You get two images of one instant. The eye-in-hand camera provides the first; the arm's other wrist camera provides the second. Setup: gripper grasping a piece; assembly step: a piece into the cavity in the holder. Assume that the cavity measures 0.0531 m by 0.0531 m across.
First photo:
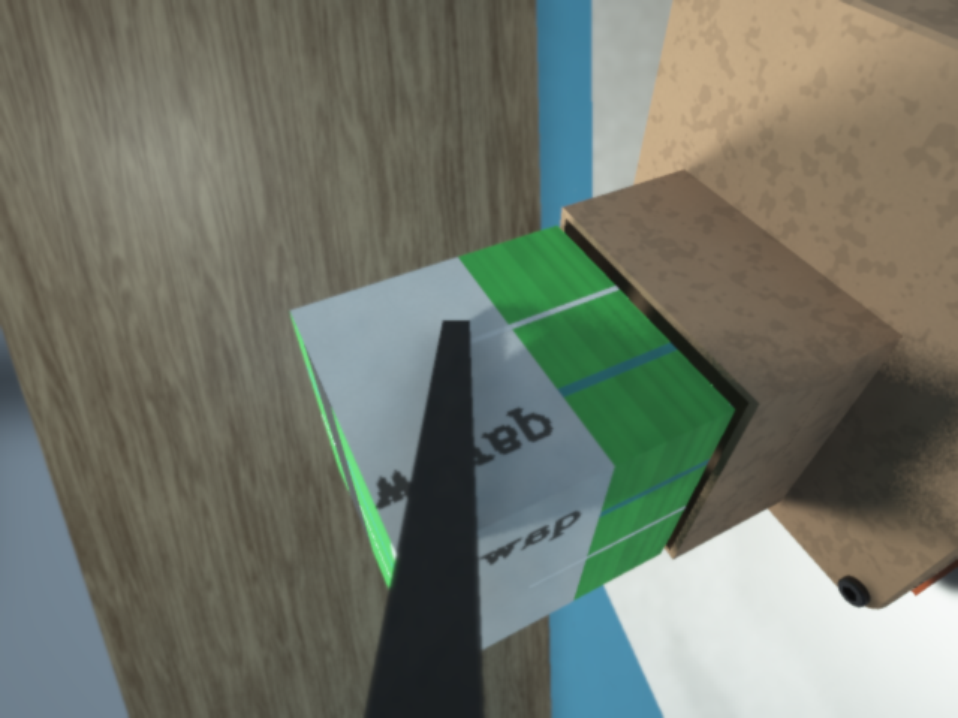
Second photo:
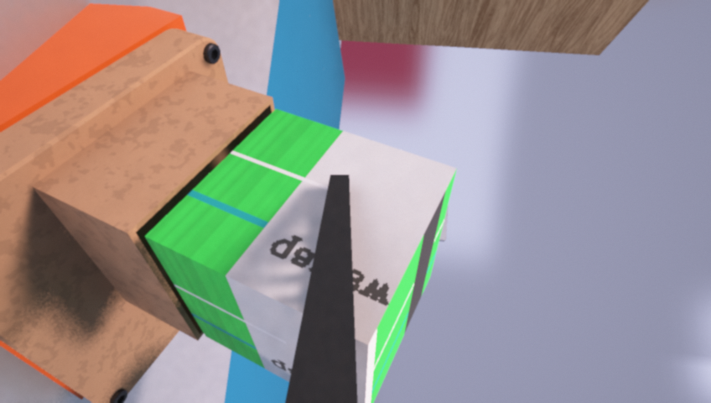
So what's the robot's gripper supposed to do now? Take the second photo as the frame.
It's lined up and straight, so push it straight in.
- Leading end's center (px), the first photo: (610, 394)
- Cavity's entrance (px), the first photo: (619, 389)
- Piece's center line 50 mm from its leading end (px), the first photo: (387, 490)
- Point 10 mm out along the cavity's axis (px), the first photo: (579, 406)
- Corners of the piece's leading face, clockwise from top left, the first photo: (557, 225), (735, 409), (661, 554), (538, 386)
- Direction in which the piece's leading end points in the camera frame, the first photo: [0.89, -0.34, 0.30]
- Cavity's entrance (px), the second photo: (233, 223)
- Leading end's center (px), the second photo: (239, 226)
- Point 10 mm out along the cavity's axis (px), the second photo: (261, 235)
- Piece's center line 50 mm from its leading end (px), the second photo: (390, 292)
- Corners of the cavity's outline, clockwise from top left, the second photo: (135, 232), (270, 104), (290, 217), (199, 334)
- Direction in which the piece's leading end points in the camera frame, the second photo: [-0.89, -0.34, 0.30]
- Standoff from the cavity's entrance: 2 mm
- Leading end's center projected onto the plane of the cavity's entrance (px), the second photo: (233, 223)
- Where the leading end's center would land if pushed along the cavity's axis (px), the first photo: (620, 390)
